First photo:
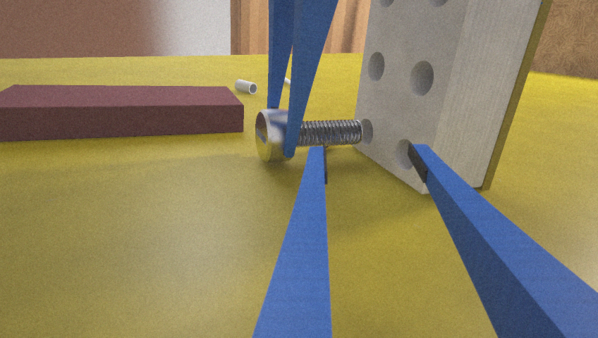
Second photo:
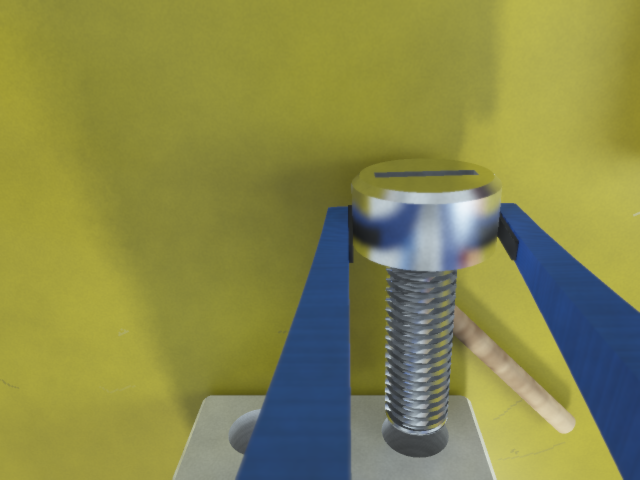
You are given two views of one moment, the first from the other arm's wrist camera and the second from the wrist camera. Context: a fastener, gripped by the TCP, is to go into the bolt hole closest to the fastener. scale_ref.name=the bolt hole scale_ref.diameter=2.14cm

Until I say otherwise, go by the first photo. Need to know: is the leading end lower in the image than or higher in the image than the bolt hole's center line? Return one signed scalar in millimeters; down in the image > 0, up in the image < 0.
-0.5
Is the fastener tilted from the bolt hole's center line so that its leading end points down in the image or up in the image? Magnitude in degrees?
0 degrees
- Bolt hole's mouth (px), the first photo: (365, 132)
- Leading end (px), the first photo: (357, 131)
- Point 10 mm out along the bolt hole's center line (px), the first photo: (354, 132)
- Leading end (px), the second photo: (415, 414)
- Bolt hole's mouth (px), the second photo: (414, 431)
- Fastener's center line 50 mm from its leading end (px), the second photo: (421, 272)
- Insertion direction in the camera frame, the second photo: [0.04, 0.92, 0.38]
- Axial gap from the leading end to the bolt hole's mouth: 7.7 mm
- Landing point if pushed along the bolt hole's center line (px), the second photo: (415, 433)
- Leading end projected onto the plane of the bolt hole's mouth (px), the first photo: (365, 131)
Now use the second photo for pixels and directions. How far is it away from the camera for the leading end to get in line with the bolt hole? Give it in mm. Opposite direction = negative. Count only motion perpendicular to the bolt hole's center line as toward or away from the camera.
0.6
